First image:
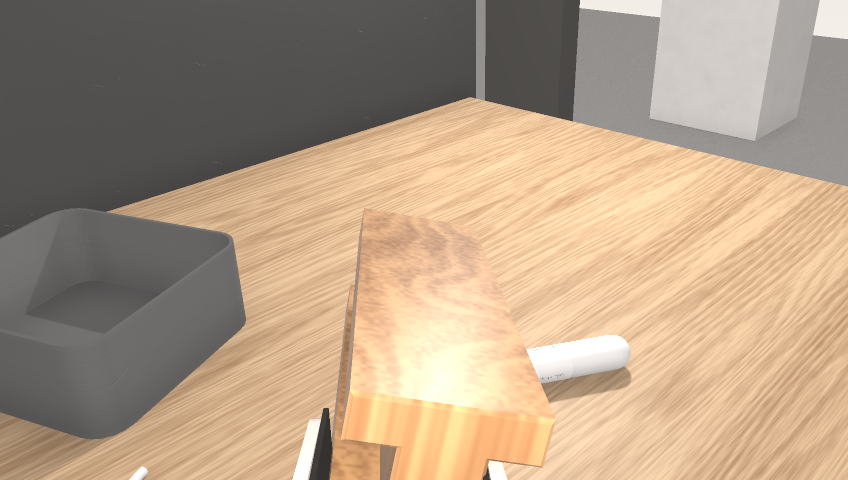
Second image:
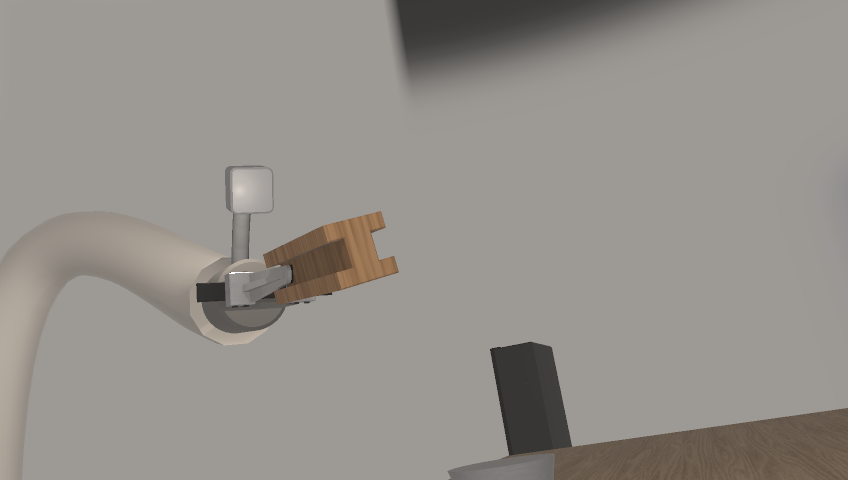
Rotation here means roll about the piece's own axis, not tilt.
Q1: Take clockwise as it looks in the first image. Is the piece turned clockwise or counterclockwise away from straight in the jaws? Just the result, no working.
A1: clockwise
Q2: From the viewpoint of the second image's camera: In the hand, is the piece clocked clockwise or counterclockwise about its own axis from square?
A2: counterclockwise
